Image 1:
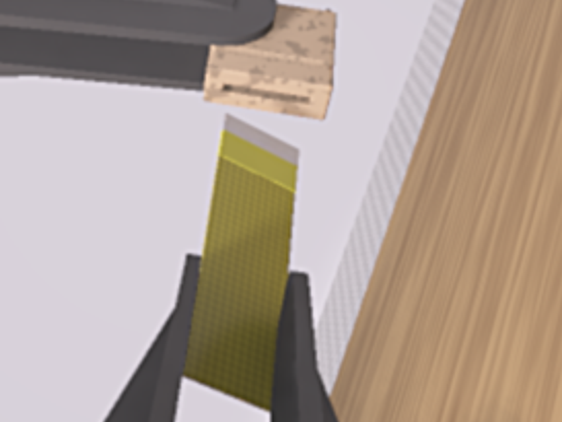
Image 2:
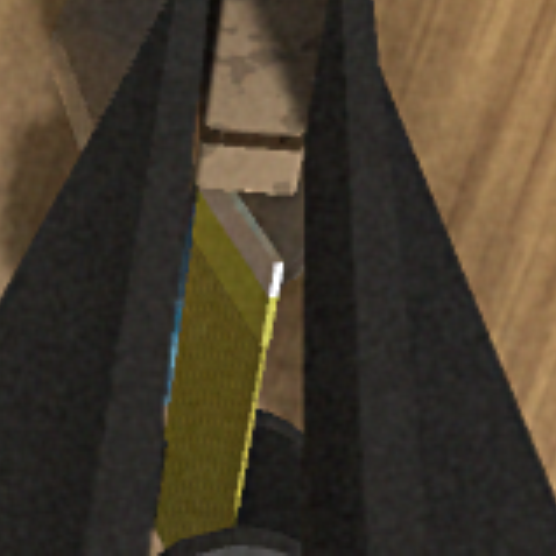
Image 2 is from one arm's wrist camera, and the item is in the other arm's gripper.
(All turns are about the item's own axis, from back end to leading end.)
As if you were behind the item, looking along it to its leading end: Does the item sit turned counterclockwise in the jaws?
No
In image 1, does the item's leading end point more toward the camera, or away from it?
Away
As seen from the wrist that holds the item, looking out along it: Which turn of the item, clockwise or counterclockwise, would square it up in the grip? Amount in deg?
24.1° counterclockwise
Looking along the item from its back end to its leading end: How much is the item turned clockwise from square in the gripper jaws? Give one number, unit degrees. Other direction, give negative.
+24.1
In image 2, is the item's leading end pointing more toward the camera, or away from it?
Toward
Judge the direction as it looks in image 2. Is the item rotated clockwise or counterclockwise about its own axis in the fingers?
Counterclockwise
